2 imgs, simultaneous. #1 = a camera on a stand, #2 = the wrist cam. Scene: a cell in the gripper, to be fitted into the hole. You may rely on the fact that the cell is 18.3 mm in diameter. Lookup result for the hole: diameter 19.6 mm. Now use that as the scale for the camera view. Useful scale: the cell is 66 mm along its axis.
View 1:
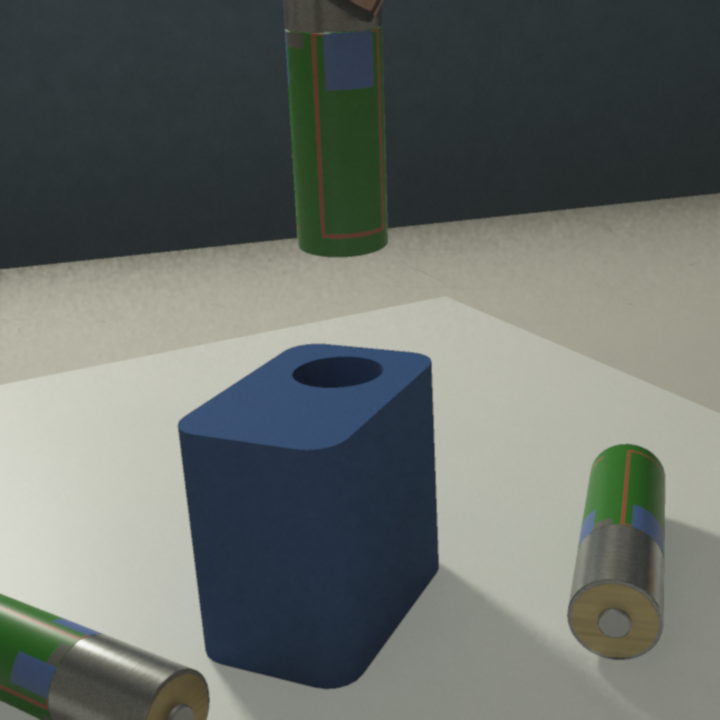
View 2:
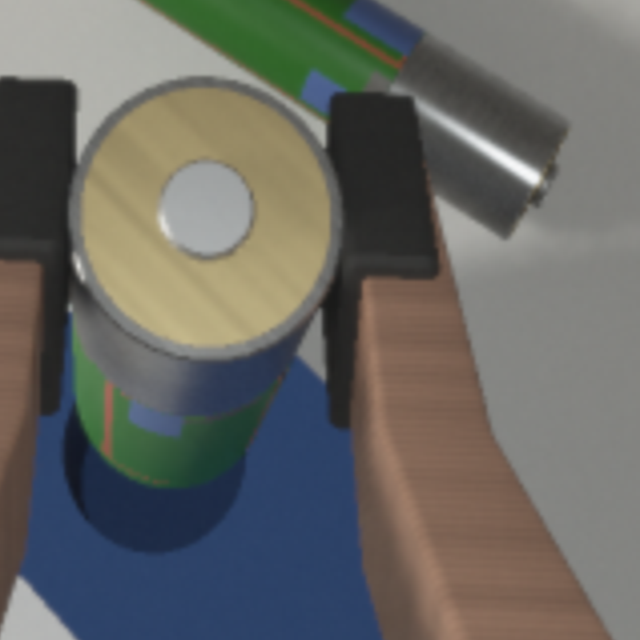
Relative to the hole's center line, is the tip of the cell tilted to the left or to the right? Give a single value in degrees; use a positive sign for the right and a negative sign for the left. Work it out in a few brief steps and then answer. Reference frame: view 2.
Tip at [171, 381]
50 mm back along its center line: [195, 263]
If it were straight, that would be at [145, 261]
The difference has a component of 50.6 px to the right
At about 13.77 px/mm, that's 50.6 / 13.77 = 3.7 mm
Its upper end leans asin(3.7 / 50) = 4° that way, so its tip points to the left
Final answer: -4
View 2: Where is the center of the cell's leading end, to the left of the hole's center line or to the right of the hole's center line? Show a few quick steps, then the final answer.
Tip at [171, 381], hole at [154, 448]
Gap along the axis ≈ 28.0 mm
Pushed straight in, it lands at [181, 427]
Its miss has a component of 27.5 px to the right
Scale that way ≈ 9.37 px/mm
Offset = 27.5 / 9.37 = 2.9 mm
Final answer: Right
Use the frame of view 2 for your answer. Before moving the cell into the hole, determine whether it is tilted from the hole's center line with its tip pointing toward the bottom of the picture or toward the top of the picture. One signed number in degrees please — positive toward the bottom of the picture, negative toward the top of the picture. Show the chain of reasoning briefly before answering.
Tip at [171, 381]
50 mm back along its center line: [195, 263]
If it were straight, that would be at [145, 261]
The difference has a component of 2.1 px toward the bottom of the picture
At about 14.46 px/mm, that's 2.1 / 14.46 = 0.1 mm
Its upper end leans asin(0.1 / 50) = 0° that way
Final answer: 0
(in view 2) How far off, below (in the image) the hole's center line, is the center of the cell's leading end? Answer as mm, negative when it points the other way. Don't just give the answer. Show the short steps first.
Tip at [171, 381], hole at [154, 448]
Gap along the axis ≈ 28.0 mm
Pushed straight in, it lands at [181, 427]
Its miss has a component of 21.4 px toward the top of the picture
Scale that way ≈ 10.34 px/mm
Offset = 21.4 / 10.34 = 2.1 mm
Final answer: -2.1
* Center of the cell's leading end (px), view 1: [343, 244]
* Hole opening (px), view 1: [337, 371]
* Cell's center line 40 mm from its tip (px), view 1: [334, 41]
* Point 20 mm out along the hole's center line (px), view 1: [331, 281]
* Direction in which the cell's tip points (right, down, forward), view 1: [0.04, 0.92, 0.40]
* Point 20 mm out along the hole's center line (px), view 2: [144, 419]
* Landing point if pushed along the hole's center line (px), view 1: [351, 374]
